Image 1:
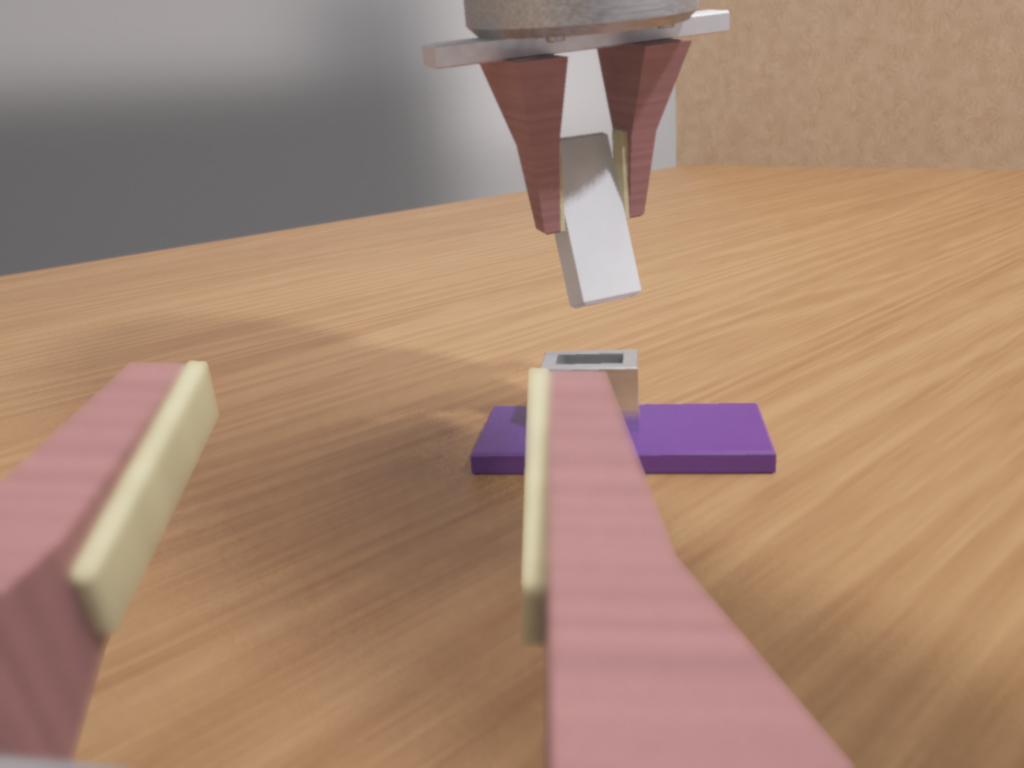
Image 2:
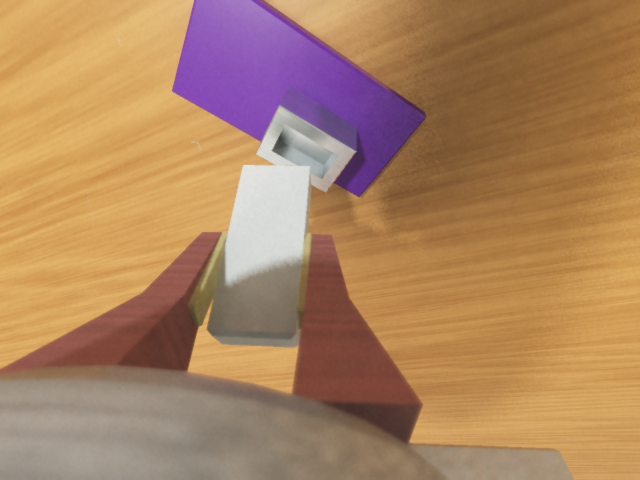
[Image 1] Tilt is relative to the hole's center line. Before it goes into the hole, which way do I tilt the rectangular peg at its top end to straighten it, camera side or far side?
Camera side
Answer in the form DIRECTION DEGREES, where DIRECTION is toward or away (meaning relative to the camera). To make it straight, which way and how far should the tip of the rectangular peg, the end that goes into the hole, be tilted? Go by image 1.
away 14
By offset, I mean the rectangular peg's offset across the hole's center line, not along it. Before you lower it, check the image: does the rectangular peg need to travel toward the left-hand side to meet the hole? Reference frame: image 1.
Yes
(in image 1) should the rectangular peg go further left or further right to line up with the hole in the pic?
further left
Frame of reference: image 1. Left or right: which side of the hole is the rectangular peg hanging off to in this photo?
right
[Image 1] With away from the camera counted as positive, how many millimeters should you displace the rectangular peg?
-1 mm
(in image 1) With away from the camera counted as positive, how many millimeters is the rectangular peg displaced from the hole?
1 mm
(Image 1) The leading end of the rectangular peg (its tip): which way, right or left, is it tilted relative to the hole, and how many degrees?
Right, 10°
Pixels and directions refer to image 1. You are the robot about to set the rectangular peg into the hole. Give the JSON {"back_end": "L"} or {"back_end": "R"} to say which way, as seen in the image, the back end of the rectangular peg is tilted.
{"back_end": "L"}
